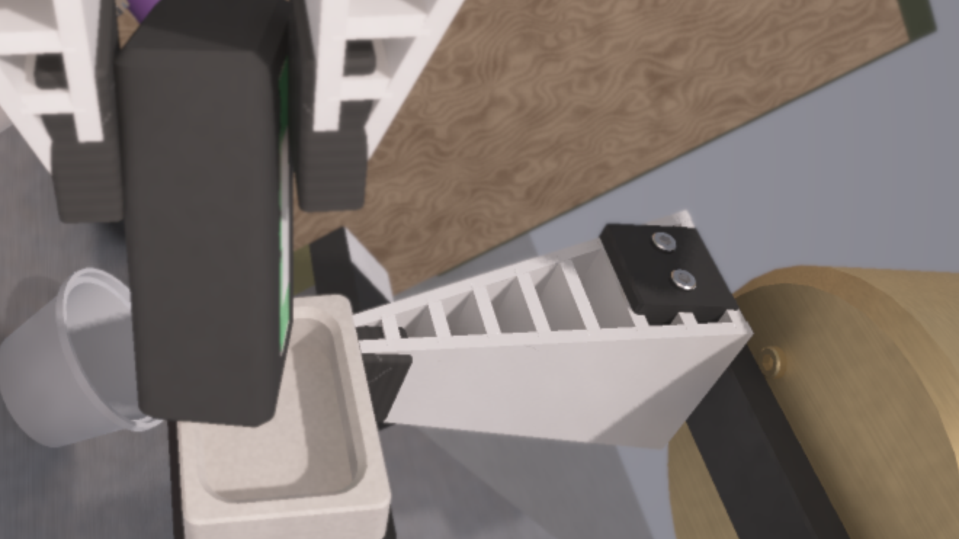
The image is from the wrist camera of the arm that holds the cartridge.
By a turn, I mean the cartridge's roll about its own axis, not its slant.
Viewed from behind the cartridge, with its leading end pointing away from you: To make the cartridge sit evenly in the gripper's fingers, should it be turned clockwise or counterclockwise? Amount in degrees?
Counterclockwise, 11.3°
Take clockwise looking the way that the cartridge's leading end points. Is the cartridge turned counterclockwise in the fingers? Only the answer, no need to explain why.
No
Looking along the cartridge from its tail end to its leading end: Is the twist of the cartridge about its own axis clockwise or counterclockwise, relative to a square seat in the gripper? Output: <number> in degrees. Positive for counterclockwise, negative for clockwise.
-11.3
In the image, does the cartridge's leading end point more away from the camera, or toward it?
Away
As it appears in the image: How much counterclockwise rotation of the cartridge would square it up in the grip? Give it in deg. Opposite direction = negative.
11.3
